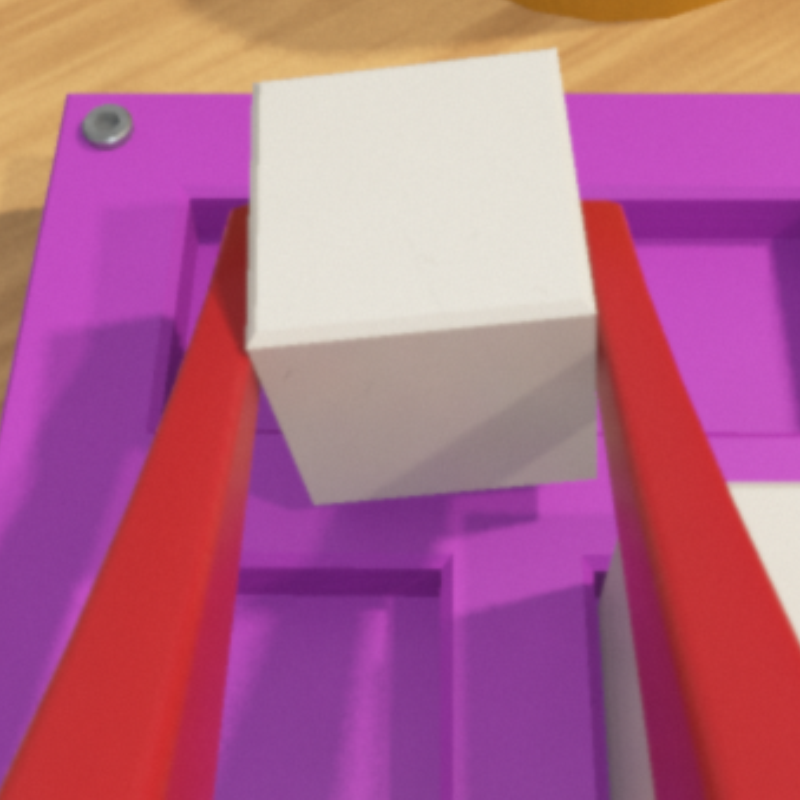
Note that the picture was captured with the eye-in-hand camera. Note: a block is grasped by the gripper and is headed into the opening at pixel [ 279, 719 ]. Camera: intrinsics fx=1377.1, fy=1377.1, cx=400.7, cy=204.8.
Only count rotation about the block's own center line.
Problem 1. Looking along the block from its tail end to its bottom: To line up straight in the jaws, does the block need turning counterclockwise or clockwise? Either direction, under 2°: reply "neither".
Clockwise

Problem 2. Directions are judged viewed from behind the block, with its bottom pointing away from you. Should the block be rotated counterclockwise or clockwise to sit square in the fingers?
Clockwise

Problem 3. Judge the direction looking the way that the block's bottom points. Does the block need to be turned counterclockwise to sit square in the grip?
No
